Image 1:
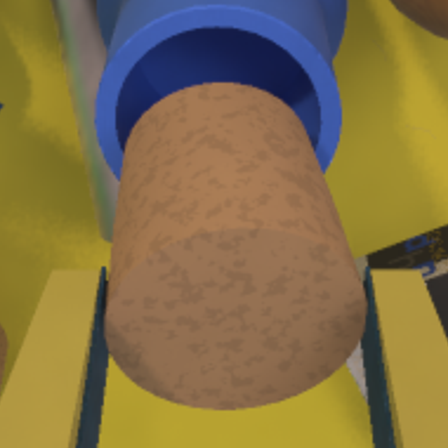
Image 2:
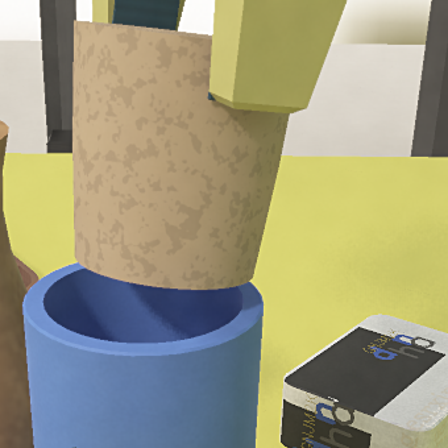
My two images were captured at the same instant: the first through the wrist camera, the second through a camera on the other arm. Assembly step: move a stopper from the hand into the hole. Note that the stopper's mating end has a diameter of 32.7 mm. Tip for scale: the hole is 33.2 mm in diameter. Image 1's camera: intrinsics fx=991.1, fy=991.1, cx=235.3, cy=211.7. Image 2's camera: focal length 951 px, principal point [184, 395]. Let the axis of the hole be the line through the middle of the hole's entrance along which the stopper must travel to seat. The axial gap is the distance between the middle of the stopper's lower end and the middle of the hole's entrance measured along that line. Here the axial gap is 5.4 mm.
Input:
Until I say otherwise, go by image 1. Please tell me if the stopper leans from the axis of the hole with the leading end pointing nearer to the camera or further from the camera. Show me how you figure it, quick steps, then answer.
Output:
If it were straight, the stopper would be seen about 29° from end-on
It's seen about 38° from end-on
Its tail end leans 38 - 29 = 9° further from the camera, so its leading end points nearer to the camera
Final answer: Nearer

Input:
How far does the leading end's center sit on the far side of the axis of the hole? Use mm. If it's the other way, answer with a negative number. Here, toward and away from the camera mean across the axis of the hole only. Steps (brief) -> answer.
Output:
Image 1: leading end at [217, 161], hole at [218, 124]
Image 2: leading end at [164, 263], hole at [143, 297]
Let g be the gap along the axis, d the offset away from image 1's camera, and s the offset to the right in image 1
s ≈ 0.1 mm
In image 1 it looks 5.9 mm out along the axis: 0.45 g + 0.89 d = 5.9
In image 2 it looks 5.6 mm out along the axis: 0.91 g + 0.16 d + 0.38 s = 5.6
Solving: g = 5.4 mm, d = 3.9 mm
Final answer: 3.9

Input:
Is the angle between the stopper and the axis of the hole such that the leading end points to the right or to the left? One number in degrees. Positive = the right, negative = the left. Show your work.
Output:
Leading end at [217, 161]
30 mm back along its center line: [233, 296]
If it were straight, that would be at [213, 270]
The difference has a component of 20.5 px to the right
At about 7.45 px/mm, that's 20.5 / 7.45 = 2.8 mm
Its tail end leans asin(2.8 / 30) = 5° that way, so its leading end points to the left
Final answer: -5
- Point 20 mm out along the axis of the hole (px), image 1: [216, 186]
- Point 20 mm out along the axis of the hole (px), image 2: [142, 180]
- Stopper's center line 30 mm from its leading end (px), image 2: [185, 73]
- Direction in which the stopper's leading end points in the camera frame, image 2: [-0.11, 0.92, 0.37]
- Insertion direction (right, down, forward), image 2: [-0.01, 0.86, 0.50]
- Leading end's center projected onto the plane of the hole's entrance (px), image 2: [164, 293]
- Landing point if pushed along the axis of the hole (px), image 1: [218, 145]

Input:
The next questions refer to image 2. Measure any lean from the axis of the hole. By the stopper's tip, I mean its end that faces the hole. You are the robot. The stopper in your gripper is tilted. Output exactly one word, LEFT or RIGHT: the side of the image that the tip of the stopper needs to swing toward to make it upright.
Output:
RIGHT

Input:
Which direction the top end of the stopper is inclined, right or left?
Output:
It is inclined to the right.

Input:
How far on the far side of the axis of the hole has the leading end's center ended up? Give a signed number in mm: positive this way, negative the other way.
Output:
1.6

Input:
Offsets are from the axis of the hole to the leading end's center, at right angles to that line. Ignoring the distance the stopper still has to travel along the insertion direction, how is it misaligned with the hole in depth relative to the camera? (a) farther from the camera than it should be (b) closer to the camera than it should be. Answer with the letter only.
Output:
a
